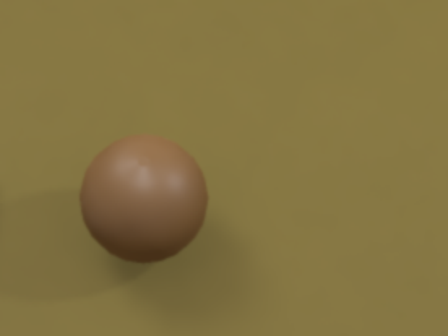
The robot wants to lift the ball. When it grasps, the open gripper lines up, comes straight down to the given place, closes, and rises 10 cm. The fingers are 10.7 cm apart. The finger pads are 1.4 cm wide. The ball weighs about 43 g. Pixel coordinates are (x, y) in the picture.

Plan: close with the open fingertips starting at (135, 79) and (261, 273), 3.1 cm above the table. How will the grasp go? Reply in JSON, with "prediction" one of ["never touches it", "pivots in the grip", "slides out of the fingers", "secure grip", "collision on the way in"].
{"prediction": "slides out of the fingers"}
